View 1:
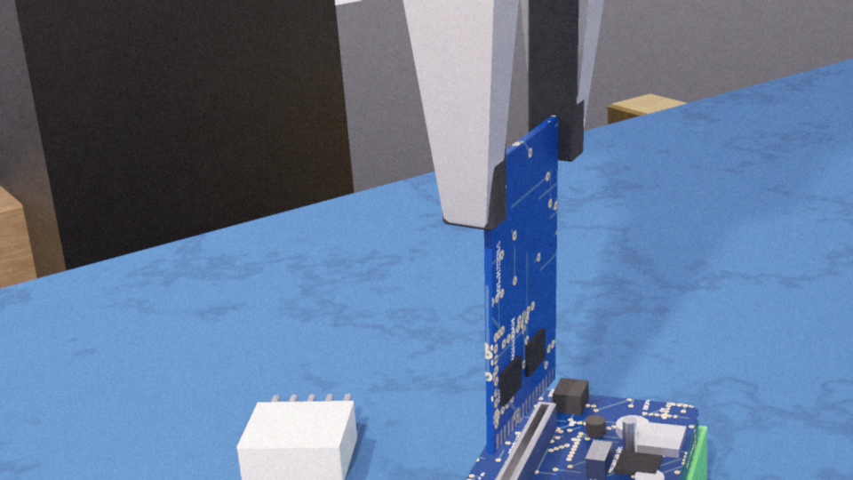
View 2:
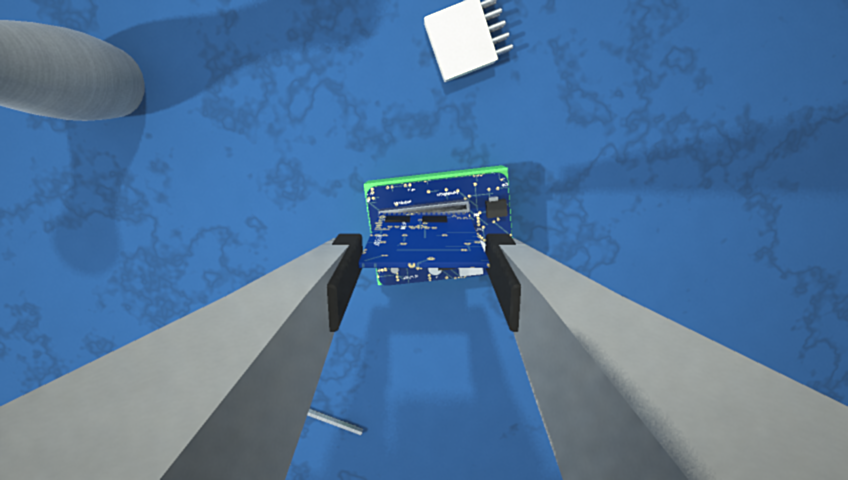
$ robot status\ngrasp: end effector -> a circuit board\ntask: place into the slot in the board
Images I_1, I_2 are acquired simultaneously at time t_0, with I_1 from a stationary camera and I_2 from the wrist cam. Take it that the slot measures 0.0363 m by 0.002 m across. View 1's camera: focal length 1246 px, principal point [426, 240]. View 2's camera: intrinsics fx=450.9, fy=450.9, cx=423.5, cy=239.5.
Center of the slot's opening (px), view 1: [524, 442]
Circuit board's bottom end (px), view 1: [522, 414]
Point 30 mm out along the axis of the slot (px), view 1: [518, 320]
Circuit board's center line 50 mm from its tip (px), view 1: [522, 201]
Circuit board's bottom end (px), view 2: [423, 214]
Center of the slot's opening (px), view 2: [424, 211]
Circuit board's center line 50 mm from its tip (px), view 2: [423, 250]
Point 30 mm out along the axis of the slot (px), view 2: [423, 225]
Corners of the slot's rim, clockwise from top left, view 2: [381, 214], [466, 204], [466, 209], [381, 218]
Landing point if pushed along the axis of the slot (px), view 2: [424, 211]
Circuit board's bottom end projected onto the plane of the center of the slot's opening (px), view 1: [524, 442]
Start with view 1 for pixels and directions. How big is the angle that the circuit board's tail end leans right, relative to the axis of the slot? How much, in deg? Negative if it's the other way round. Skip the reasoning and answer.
2.6
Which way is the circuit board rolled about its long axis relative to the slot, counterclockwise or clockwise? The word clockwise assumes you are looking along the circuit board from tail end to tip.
Clockwise
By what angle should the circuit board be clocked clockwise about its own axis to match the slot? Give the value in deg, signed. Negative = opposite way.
-6.5
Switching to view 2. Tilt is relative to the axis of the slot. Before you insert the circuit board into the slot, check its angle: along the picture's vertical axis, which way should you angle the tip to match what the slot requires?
Down
